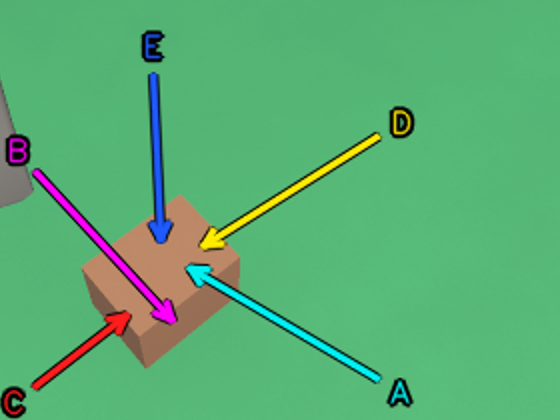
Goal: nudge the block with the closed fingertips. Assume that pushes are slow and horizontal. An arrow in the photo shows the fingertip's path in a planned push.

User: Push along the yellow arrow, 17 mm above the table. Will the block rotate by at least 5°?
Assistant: No.
